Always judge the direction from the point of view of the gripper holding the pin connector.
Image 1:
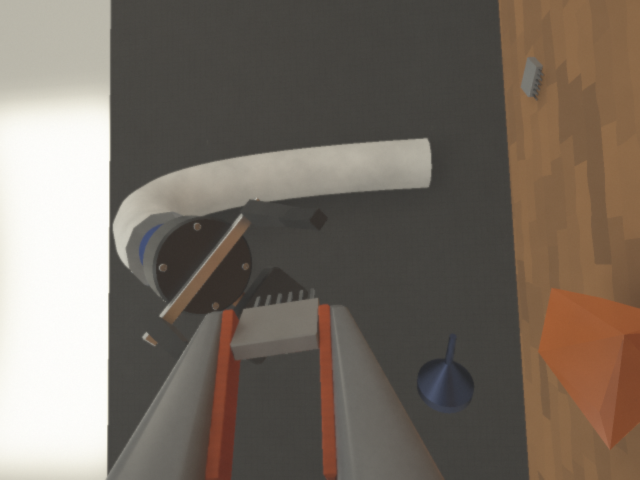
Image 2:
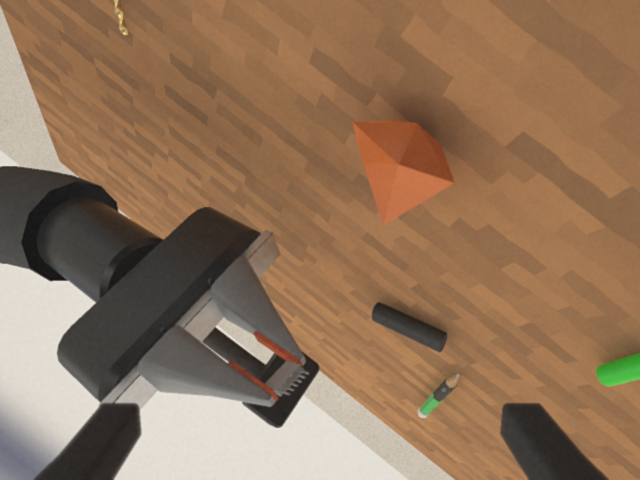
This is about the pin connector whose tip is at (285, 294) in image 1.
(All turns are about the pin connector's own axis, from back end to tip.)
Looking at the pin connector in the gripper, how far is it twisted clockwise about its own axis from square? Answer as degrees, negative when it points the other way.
-6
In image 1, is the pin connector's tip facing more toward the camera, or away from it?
Away
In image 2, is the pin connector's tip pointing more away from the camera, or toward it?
Toward
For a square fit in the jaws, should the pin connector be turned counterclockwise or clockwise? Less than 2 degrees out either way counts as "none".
Clockwise
